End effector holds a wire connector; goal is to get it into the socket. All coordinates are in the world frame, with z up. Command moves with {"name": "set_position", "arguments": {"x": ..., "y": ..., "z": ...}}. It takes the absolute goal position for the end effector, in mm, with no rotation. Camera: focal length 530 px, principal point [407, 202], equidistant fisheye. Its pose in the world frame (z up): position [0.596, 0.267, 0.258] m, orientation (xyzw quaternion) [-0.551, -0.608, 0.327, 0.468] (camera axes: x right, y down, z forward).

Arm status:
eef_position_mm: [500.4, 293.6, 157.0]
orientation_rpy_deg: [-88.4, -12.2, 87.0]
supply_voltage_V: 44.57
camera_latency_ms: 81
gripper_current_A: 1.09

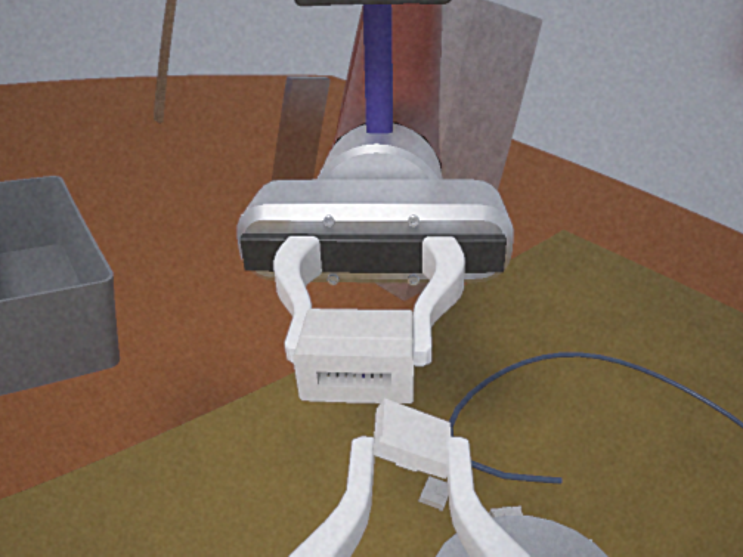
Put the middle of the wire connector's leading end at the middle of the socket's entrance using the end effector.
{"name": "set_position", "arguments": {"x": 492.5, "y": 276.1, "z": 160.4}}
